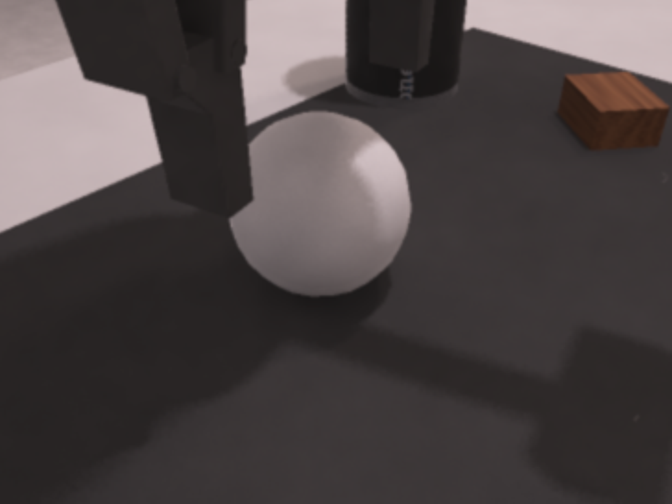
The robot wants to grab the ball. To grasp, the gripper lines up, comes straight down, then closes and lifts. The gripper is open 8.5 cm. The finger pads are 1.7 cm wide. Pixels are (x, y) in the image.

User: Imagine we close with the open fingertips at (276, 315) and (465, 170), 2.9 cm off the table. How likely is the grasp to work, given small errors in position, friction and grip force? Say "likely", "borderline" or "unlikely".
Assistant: borderline
